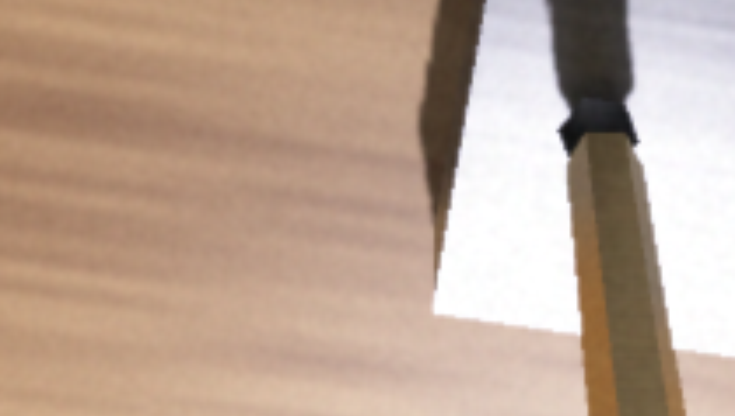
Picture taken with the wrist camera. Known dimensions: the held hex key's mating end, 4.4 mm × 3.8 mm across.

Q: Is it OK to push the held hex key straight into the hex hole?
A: No. Turn the held hex key 9° clockwise, as seen from its rear end. Then slide it straight in.

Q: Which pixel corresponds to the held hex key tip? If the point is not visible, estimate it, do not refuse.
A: (604, 164)

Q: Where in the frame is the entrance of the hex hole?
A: (598, 135)

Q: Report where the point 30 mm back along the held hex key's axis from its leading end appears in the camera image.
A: (634, 393)

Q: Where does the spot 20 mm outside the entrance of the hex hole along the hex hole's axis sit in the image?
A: (617, 273)

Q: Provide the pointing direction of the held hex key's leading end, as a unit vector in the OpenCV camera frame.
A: [0.00, -0.47, 0.88]

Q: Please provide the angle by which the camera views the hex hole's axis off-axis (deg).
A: 20°

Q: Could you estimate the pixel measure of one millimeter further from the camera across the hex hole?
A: 16.8

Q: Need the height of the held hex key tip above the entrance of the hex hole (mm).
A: 4.7 mm

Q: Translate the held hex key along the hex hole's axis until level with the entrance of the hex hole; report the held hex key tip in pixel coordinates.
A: (599, 135)

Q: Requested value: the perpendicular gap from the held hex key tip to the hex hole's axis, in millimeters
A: 0.1 mm

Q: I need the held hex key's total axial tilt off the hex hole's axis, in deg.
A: 0°
